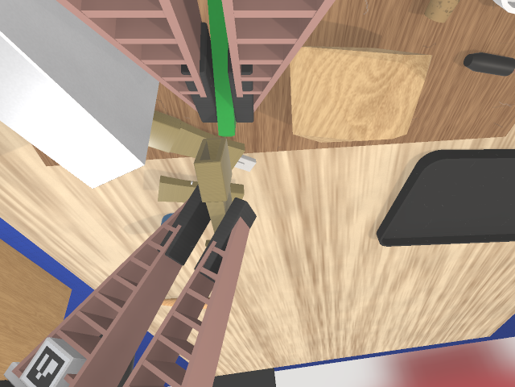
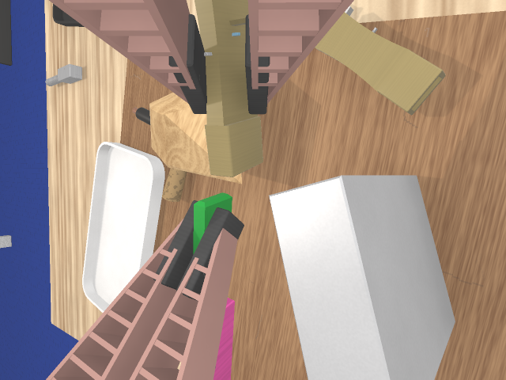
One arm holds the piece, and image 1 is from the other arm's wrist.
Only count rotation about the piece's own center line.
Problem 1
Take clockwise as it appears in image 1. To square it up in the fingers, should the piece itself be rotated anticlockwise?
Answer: no

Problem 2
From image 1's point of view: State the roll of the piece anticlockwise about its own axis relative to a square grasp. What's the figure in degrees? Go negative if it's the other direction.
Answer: 31
